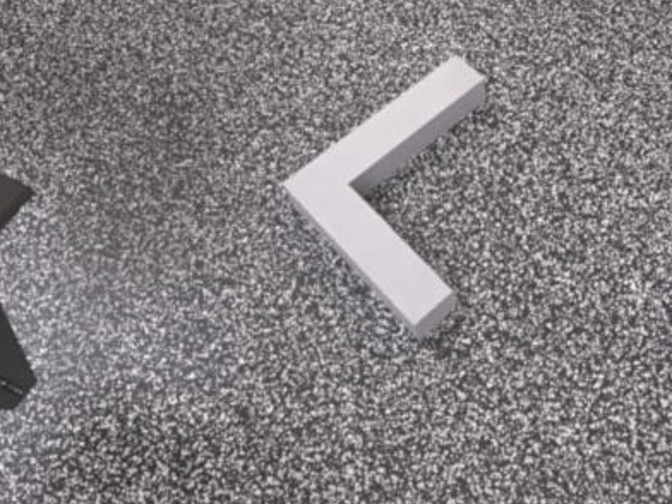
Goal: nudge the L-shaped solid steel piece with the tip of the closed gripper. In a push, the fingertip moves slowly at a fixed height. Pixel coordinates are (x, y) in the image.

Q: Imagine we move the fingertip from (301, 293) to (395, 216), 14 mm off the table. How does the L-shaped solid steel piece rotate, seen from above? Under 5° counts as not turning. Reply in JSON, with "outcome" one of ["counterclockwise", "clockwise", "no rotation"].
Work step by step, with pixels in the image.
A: In the image, it goes mostly right.
The center of mass is at (387, 185). Projected to the push's height, it's at (386, 181).
The push's line passes below the center of mass.
Pushing right, below the center of mass, turns it counterclockwise.
Answer: {"outcome": "counterclockwise"}
